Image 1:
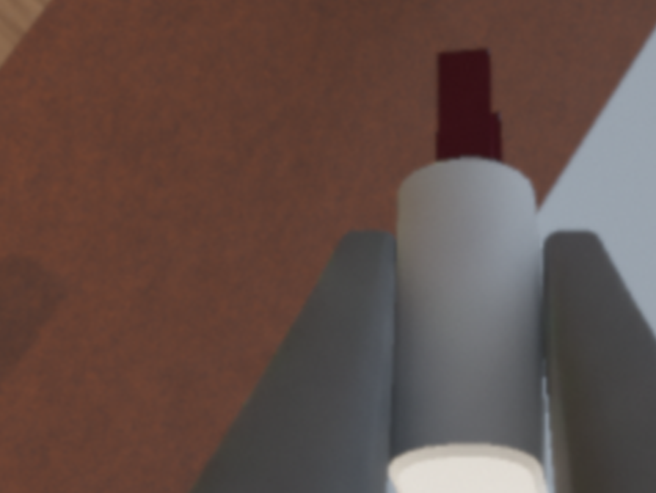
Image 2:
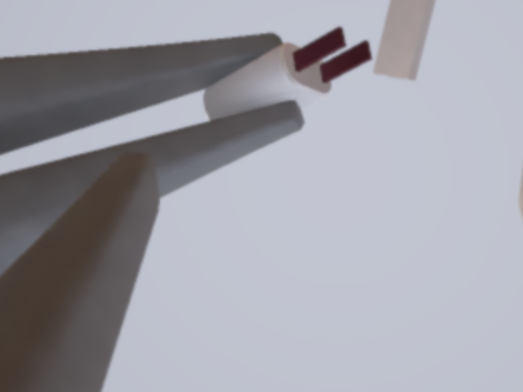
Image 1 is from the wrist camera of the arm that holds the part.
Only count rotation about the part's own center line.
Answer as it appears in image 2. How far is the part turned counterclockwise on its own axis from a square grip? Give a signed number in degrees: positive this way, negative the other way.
-7

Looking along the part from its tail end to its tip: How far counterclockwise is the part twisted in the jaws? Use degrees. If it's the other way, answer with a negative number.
7

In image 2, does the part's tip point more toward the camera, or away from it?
toward
